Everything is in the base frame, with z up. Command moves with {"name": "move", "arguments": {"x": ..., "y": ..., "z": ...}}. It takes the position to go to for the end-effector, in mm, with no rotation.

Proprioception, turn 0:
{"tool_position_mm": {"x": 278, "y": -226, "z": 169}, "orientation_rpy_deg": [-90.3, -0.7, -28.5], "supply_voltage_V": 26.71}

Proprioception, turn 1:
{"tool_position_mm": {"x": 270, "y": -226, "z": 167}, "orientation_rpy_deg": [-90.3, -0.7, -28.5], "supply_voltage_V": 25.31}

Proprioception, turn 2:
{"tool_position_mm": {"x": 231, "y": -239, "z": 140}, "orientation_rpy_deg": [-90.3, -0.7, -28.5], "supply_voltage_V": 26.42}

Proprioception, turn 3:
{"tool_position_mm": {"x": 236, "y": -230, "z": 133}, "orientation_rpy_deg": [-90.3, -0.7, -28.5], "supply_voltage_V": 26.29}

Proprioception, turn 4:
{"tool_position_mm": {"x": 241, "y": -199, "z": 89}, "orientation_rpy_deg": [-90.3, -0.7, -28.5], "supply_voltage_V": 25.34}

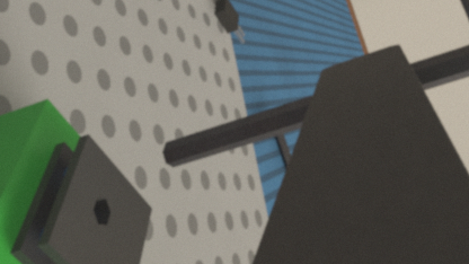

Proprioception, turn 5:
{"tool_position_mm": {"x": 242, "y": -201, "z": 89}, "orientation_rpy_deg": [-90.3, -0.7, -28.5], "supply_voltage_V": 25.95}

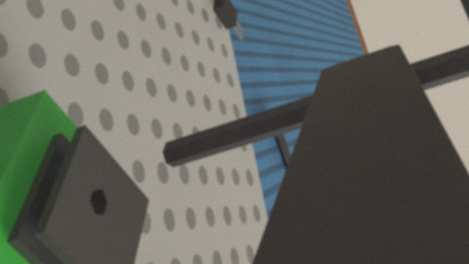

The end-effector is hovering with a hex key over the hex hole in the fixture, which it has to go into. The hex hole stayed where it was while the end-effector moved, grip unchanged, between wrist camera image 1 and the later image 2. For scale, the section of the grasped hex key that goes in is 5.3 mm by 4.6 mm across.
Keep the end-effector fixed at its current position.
{"name": "move", "arguments": {"x": 242, "y": -201, "z": 89}}
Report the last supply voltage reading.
25.95 V
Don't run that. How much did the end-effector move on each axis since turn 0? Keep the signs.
{"x": -36, "y": 25, "z": -80}
